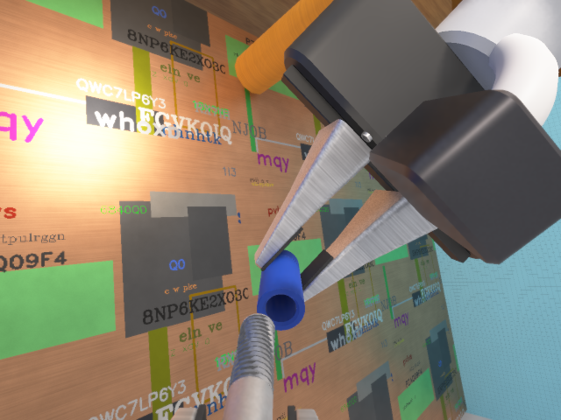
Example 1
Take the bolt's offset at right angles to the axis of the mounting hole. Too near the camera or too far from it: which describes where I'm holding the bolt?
Too near the camera.
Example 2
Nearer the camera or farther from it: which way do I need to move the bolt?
Farther from it.
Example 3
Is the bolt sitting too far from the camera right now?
No
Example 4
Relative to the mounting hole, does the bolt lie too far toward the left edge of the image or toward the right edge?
It lies too far toward the left edge.
